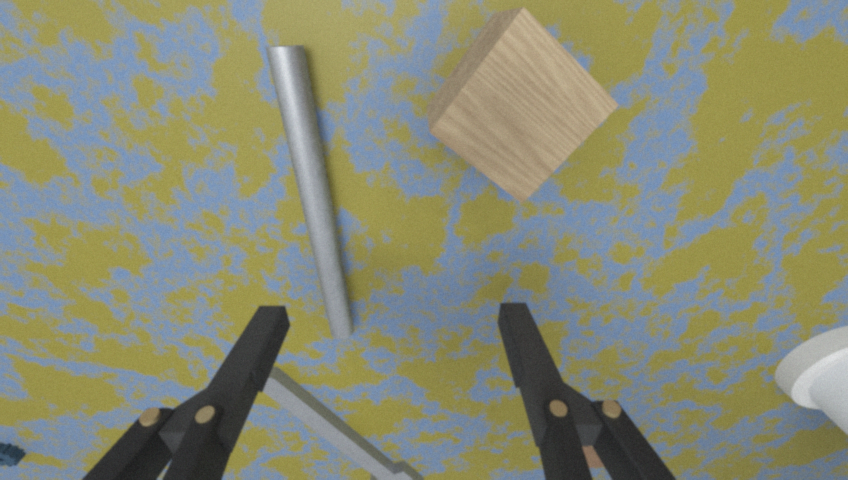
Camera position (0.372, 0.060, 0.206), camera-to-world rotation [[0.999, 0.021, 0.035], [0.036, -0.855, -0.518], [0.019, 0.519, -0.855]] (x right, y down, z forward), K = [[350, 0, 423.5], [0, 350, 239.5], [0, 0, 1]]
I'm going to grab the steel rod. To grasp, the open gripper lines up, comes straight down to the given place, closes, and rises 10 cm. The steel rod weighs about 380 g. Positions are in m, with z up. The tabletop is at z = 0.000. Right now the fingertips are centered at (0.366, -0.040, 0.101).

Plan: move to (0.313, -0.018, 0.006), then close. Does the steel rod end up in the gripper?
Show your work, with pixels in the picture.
Open fingertips: (241, 175) and (384, 174)
Their height above the table: 0.006 m
Way in: clear.
The fingers overlap it by 0.012 m from their tips.
Width at the pads: 0.017 m
Once gripped, the pads press on it head-on.
Weight: about 380 g
Center of mass: (320, 220), 0.030 m horizontally from the middle of where it's gripped
The pads can hold that.
Answer: Yes
